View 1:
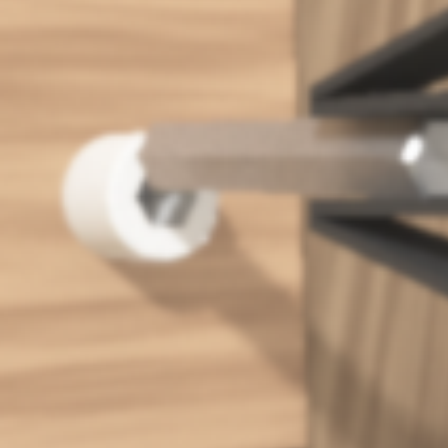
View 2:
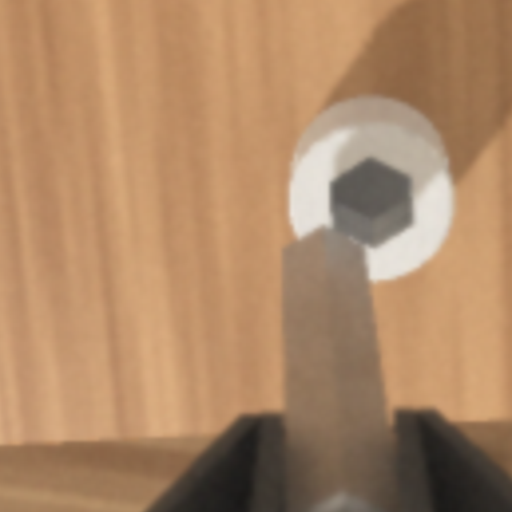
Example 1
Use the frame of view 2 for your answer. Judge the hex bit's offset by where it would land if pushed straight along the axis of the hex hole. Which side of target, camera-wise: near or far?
Far.

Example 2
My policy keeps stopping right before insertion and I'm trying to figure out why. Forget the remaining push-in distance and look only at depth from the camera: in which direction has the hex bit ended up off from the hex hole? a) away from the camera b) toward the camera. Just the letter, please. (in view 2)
a

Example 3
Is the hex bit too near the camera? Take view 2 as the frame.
No

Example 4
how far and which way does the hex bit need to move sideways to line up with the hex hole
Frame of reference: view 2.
4.6 mm right

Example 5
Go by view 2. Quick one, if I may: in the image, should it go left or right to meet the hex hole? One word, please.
right

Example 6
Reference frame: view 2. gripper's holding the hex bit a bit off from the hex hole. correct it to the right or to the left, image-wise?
to the right

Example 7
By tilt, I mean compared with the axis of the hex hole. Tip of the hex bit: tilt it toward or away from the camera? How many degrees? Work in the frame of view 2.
Away, 3°

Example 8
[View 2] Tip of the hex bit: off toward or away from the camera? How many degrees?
Toward, 3°

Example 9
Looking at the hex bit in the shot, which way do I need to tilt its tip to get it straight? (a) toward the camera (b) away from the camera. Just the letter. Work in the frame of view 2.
b

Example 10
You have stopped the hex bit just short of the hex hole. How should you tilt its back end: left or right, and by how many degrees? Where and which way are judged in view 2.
Left, 2°

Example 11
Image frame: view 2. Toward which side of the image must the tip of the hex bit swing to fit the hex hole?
Right
